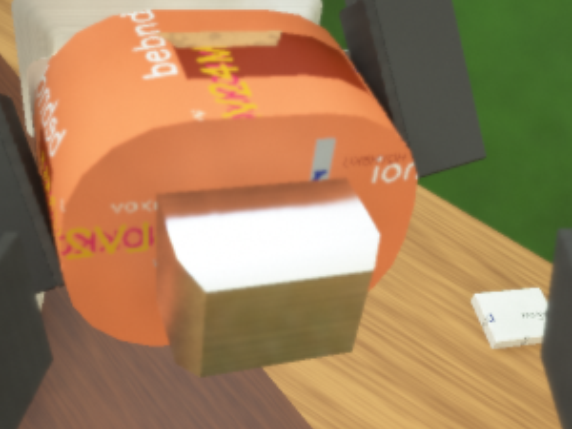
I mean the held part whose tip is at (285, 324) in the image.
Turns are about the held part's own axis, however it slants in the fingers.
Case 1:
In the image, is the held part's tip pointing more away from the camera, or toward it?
toward

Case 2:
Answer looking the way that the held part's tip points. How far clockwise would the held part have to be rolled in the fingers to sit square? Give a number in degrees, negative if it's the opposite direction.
14.4

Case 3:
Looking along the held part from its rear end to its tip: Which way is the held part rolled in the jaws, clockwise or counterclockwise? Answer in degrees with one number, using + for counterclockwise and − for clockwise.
14.4

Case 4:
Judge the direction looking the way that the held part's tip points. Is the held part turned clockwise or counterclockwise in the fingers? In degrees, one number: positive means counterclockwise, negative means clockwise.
14.4

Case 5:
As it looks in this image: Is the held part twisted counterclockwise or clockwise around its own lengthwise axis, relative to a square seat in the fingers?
clockwise
